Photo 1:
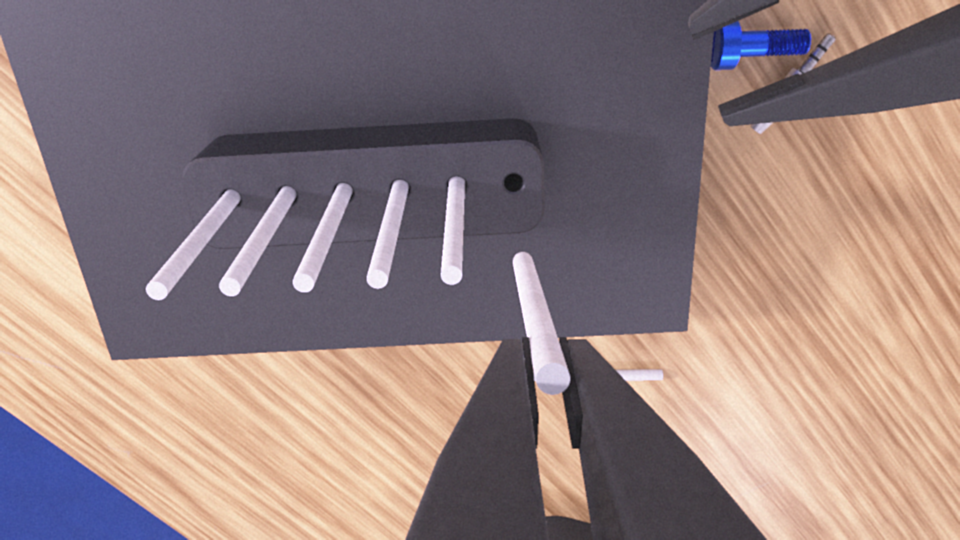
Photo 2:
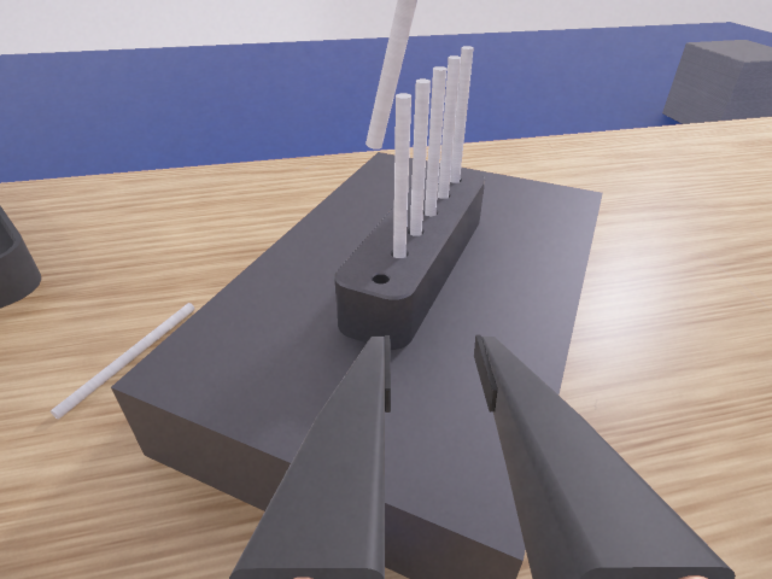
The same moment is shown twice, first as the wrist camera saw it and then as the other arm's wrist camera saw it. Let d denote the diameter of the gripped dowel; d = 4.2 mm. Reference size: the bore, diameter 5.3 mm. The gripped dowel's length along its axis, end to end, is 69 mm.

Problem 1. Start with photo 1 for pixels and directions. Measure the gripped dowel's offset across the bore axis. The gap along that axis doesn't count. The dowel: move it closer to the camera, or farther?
Closer

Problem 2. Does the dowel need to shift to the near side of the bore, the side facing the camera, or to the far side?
near

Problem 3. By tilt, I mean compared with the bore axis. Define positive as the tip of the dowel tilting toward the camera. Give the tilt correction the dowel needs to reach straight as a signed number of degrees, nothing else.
14

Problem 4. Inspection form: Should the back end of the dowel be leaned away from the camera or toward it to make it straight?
The back end should be leaned 14° away from the camera.
